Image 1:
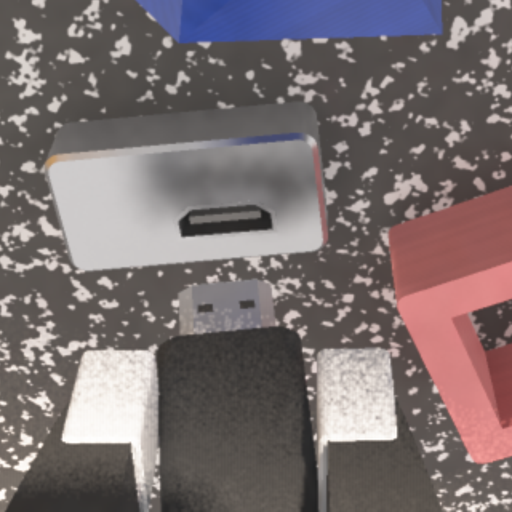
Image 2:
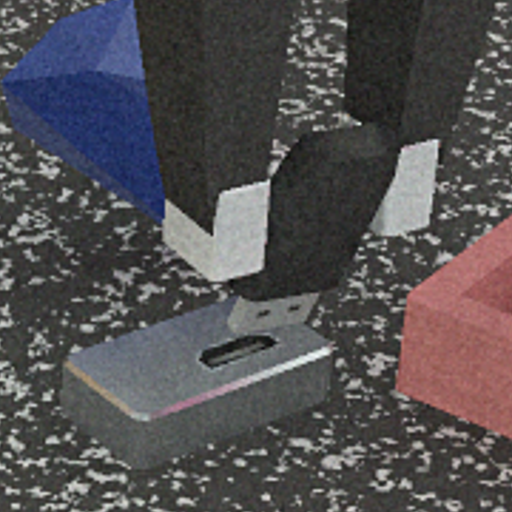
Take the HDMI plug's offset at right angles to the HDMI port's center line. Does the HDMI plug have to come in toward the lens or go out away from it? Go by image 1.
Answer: in

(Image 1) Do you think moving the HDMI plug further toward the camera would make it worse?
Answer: No

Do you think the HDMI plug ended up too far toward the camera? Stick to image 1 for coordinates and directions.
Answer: No

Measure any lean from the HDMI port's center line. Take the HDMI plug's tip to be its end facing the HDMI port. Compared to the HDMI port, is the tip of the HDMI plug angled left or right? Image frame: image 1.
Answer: Left.

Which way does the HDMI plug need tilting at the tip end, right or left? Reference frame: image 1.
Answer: Right

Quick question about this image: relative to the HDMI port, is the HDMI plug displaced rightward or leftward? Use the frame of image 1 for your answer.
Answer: It's displaced rightward.

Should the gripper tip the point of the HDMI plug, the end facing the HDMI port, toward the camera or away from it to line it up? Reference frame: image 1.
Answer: Away from it

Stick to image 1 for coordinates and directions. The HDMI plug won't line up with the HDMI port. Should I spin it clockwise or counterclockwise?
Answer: Spin it 6° counterclockwise.

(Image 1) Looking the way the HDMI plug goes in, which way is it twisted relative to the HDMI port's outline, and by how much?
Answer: Clockwise, 6°
